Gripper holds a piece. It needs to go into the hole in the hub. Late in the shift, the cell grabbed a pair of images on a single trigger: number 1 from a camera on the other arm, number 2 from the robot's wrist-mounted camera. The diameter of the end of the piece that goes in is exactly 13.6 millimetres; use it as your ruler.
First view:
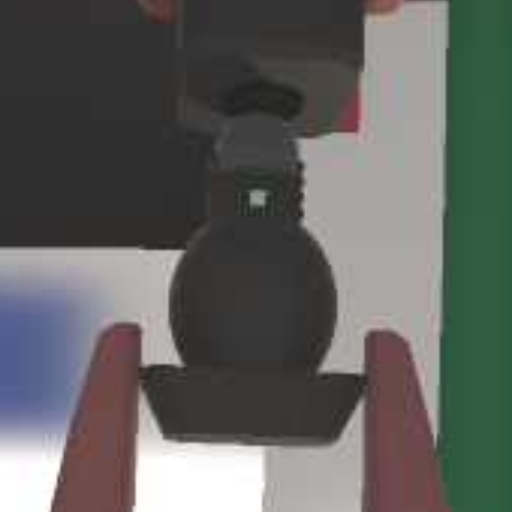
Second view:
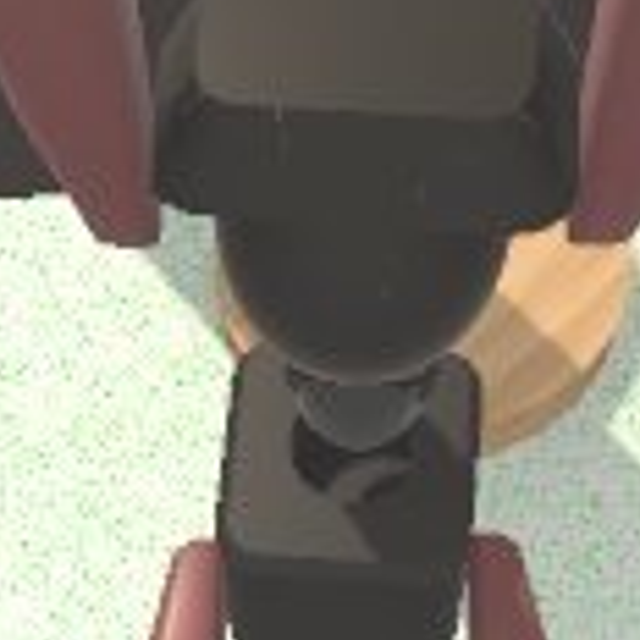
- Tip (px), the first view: (257, 127)
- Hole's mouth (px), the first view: (261, 103)
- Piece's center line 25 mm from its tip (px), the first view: (253, 275)
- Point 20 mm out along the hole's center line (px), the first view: (258, 222)
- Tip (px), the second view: (359, 406)
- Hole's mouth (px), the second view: (353, 443)
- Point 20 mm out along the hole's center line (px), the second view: (355, 332)
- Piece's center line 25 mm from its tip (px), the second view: (362, 255)
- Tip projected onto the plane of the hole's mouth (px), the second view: (359, 421)
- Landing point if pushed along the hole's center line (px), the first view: (258, 111)

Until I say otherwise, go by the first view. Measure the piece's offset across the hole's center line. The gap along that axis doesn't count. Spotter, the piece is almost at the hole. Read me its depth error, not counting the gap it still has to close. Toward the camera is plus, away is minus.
-2.7 mm

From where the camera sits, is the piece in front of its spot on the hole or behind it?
behind

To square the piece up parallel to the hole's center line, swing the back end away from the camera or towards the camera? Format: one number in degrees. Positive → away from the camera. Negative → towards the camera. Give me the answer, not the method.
0.0
